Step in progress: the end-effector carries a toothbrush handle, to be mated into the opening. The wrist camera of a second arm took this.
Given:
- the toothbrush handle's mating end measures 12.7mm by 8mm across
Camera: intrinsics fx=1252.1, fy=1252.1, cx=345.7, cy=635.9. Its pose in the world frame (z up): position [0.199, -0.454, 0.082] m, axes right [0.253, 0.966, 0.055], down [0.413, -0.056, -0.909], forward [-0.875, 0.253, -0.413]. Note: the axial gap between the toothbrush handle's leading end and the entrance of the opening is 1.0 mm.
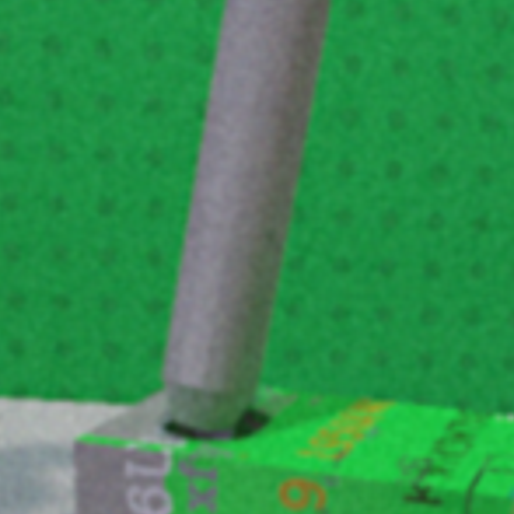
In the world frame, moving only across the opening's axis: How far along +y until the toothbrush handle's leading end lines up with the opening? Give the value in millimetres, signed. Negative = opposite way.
2.3

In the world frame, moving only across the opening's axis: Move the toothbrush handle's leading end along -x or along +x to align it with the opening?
-x

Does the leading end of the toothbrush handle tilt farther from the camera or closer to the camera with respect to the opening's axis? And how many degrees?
Closer, 9°

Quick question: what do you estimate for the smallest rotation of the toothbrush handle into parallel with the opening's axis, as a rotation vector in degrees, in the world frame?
[11, 7, 0]

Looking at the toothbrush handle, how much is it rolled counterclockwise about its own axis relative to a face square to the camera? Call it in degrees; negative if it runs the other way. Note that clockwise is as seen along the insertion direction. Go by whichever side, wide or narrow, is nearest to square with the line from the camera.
-18

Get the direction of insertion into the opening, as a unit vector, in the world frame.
[0.00, 0.00, -1.00]

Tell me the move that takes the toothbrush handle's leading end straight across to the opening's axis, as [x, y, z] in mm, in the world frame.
[-4.1, 2.3, 0.0]

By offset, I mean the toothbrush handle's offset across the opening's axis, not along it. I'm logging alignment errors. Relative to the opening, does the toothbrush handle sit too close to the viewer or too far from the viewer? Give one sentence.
It sits too close to the viewer.

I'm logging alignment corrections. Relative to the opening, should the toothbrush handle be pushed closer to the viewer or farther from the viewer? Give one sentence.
It should be pushed farther from the viewer.

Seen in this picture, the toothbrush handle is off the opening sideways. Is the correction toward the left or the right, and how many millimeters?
Toward the right, 1.6 mm

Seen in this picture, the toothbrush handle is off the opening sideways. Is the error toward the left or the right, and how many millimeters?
Toward the left, 1.6 mm

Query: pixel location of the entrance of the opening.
[218, 422]

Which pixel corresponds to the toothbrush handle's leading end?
[203, 424]

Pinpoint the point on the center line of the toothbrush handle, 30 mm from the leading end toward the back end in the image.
[260, 109]

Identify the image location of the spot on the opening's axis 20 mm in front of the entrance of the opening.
[221, 221]

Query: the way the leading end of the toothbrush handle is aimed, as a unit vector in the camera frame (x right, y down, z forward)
[-0.21, 0.95, 0.25]

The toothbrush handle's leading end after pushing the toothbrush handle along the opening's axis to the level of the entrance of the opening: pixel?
[203, 433]
